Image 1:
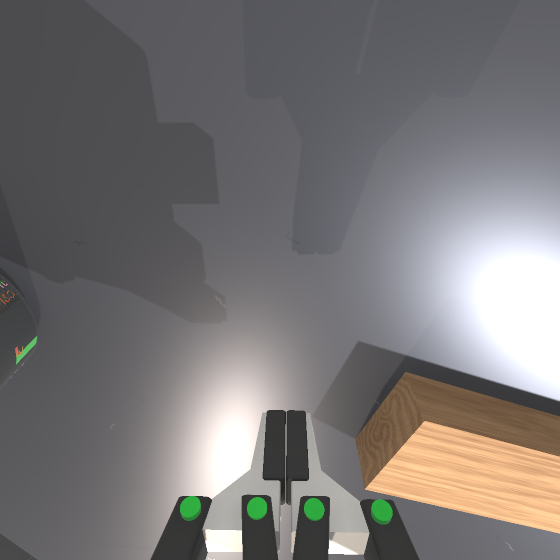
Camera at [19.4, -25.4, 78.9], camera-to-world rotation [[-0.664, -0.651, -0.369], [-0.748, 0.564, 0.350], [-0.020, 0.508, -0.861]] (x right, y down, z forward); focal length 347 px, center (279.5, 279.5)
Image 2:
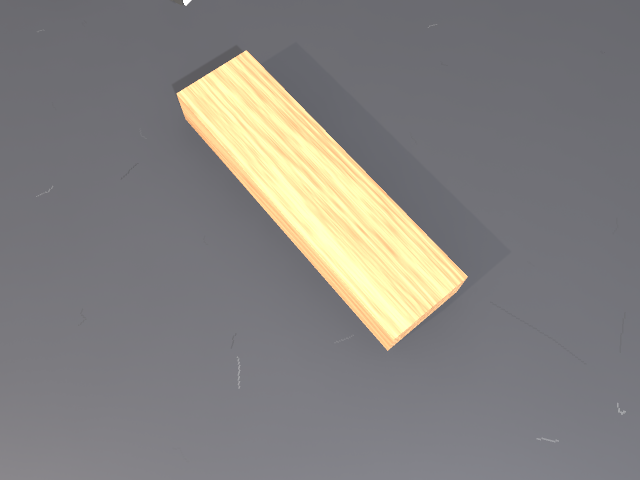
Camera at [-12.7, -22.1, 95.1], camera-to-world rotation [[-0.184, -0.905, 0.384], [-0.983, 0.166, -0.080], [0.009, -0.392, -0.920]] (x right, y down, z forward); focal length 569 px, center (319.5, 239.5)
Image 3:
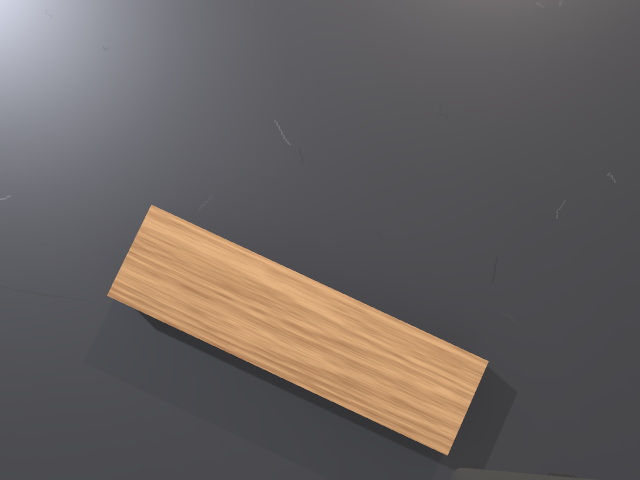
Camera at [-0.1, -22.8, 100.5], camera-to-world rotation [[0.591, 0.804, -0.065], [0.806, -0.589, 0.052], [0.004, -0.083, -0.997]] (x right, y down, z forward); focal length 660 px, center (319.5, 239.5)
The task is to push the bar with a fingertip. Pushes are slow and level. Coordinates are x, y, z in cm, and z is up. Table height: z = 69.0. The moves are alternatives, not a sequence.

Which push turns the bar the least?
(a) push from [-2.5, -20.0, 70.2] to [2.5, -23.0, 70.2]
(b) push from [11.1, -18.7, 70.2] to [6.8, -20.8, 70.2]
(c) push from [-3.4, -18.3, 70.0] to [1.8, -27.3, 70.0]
(b)
